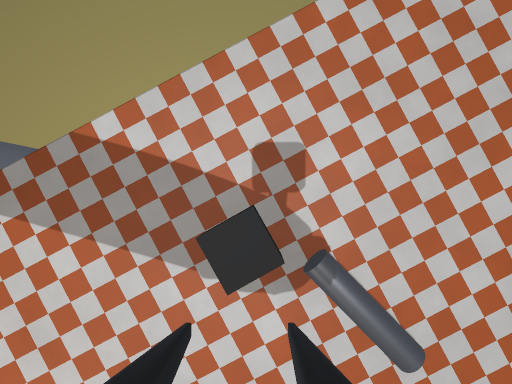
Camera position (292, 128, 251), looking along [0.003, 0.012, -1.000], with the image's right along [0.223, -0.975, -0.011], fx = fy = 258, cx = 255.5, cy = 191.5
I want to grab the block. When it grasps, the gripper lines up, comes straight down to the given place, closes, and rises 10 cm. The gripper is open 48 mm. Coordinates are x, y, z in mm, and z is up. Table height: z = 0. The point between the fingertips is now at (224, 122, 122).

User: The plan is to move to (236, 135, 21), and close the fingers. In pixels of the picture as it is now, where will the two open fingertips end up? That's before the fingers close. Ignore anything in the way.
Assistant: (210, 253) and (264, 253)

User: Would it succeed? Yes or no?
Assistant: No

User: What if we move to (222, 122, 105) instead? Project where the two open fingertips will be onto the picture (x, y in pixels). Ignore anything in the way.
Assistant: (198, 317) and (283, 317)

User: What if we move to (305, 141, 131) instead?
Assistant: (186, 160) and (288, 159)

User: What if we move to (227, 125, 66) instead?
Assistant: (208, 283) and (275, 282)
